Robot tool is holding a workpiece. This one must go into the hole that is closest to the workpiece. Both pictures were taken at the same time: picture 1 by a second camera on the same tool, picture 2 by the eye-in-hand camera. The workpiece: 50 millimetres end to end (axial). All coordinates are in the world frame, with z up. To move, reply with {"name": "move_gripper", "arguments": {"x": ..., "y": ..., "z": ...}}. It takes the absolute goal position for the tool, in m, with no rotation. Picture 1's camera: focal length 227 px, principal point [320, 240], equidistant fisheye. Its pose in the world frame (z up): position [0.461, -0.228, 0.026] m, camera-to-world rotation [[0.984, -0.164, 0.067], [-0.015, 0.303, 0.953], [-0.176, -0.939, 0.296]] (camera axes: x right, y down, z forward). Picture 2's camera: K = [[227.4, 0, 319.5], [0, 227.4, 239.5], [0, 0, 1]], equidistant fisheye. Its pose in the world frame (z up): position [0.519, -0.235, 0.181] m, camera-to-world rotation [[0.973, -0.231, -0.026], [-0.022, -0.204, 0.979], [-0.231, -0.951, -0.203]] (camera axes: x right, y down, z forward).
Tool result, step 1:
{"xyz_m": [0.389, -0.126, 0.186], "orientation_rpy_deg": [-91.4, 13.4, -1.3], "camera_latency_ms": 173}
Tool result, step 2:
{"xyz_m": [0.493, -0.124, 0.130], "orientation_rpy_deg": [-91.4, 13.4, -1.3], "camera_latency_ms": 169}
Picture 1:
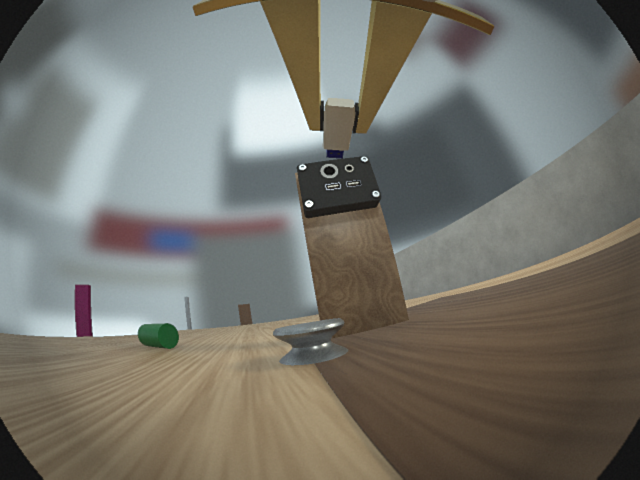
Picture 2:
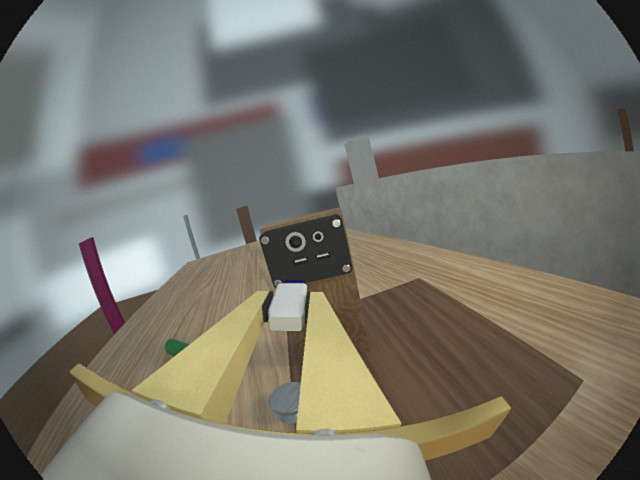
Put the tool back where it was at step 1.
{"name": "move_gripper", "arguments": {"x": 0.389, "y": -0.126, "z": 0.186}}
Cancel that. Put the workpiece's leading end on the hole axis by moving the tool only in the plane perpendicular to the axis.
{"name": "move_gripper", "arguments": {"x": 0.494, "y": -0.124, "z": 0.130}}
